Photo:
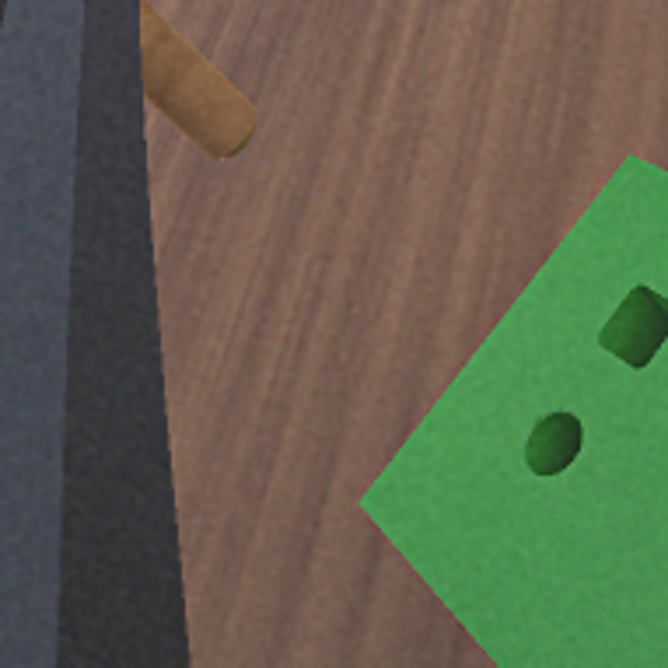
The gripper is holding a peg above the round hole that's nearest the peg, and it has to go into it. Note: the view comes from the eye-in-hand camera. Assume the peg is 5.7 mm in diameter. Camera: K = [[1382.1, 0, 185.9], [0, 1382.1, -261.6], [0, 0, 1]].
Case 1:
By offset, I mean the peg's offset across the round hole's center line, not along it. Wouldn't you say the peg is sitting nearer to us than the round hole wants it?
Yes
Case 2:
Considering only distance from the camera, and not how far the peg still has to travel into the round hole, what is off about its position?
It is too close to the camera
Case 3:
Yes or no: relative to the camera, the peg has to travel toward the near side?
No
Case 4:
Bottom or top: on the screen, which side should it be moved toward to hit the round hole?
top
